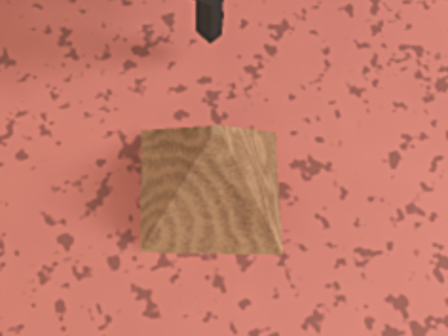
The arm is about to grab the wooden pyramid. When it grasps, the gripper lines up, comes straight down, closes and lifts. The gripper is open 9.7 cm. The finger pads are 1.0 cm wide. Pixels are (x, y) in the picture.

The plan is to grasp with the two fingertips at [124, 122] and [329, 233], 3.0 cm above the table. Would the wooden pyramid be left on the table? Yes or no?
Yes
